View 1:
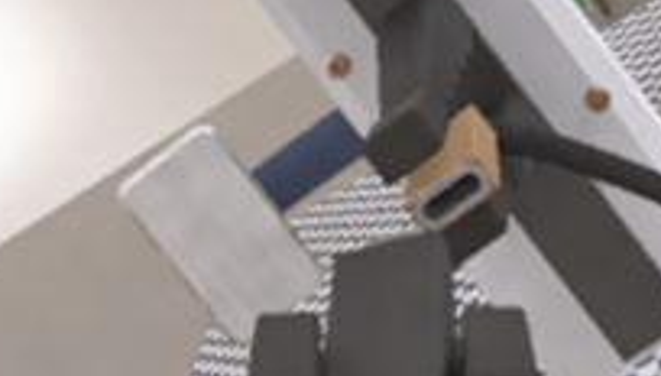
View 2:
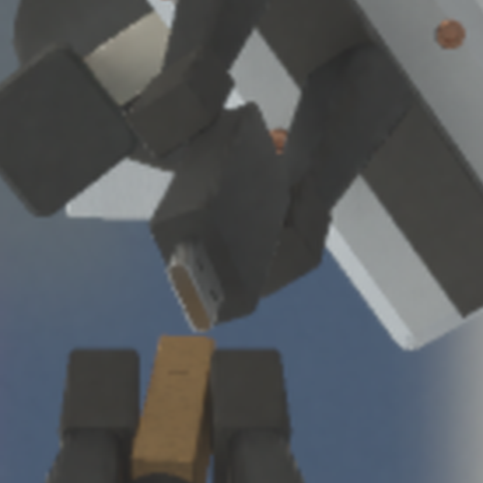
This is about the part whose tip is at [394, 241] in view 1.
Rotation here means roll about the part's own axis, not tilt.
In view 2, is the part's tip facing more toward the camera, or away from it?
toward
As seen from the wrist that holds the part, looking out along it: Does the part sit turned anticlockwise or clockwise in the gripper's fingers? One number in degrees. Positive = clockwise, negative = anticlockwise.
-13
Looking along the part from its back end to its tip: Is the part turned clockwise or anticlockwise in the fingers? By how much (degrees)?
13 degrees anticlockwise
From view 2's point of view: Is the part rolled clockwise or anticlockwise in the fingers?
clockwise
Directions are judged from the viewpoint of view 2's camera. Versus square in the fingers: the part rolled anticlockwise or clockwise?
clockwise
